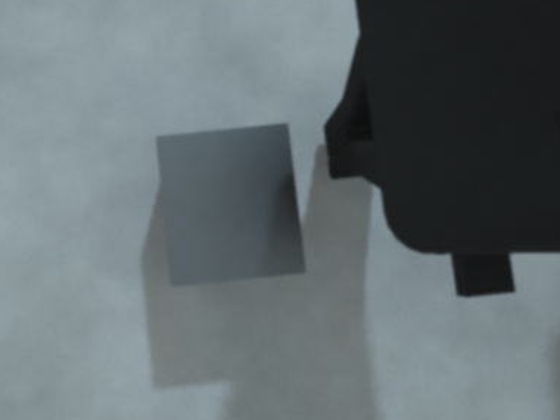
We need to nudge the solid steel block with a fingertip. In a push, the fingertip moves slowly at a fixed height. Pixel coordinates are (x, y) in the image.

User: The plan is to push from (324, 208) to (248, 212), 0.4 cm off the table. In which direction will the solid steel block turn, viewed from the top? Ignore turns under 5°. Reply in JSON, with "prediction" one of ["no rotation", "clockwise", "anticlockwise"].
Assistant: {"prediction": "no rotation"}

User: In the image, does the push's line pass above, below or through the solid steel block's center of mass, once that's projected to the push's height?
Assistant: Through it

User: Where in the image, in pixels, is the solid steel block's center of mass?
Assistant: (227, 209)

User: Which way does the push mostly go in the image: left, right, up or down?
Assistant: left
